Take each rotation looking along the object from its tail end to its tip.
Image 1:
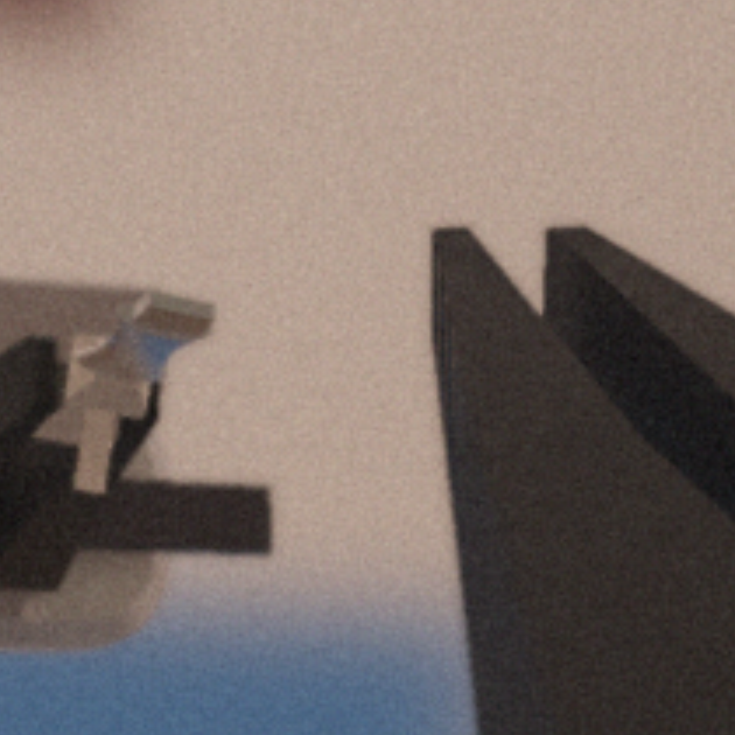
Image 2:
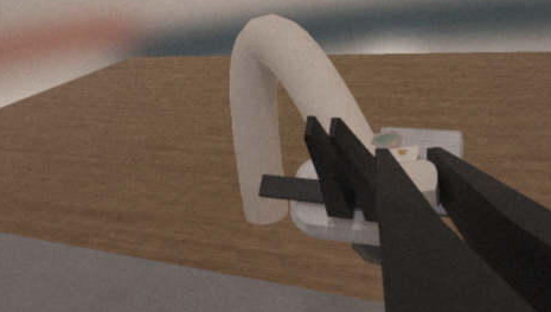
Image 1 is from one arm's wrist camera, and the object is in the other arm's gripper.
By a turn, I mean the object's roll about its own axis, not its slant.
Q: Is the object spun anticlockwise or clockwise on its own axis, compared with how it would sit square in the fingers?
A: anticlockwise
